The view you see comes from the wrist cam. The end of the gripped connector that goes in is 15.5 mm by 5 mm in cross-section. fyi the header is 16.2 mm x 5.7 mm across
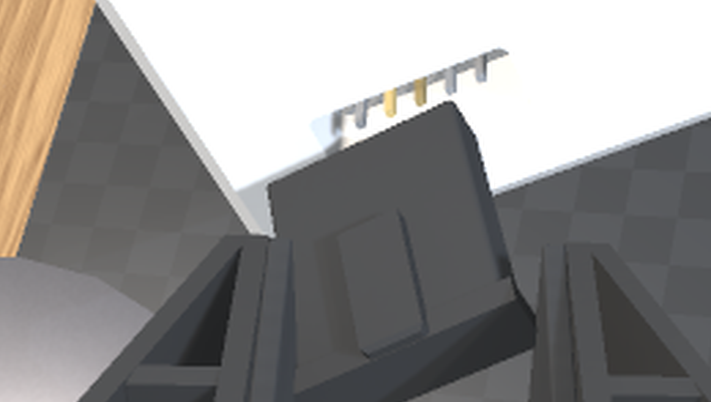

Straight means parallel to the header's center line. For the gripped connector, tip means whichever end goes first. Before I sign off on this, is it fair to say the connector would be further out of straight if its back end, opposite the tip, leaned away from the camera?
Yes

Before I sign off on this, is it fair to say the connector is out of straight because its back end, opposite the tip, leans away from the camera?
Yes

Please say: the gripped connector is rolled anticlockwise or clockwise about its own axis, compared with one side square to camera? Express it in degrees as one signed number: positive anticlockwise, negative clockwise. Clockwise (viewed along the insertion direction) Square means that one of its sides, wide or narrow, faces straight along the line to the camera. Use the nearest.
17

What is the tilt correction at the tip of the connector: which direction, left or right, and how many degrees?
Right, 11°

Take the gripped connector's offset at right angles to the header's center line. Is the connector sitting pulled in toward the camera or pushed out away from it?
Pushed out away from the camera, 2.0 mm.

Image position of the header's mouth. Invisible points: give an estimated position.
[419, 113]

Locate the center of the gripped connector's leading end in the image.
[371, 160]

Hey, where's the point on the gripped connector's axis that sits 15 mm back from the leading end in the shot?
[403, 312]

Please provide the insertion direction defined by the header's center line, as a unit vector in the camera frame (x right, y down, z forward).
[0.01, -0.72, 0.69]

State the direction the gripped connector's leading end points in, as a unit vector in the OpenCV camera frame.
[-0.17, -0.81, 0.57]

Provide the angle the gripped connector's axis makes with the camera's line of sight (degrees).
45

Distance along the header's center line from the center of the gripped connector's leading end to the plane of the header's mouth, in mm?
3.4 mm

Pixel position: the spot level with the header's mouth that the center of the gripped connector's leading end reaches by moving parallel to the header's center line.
[372, 133]
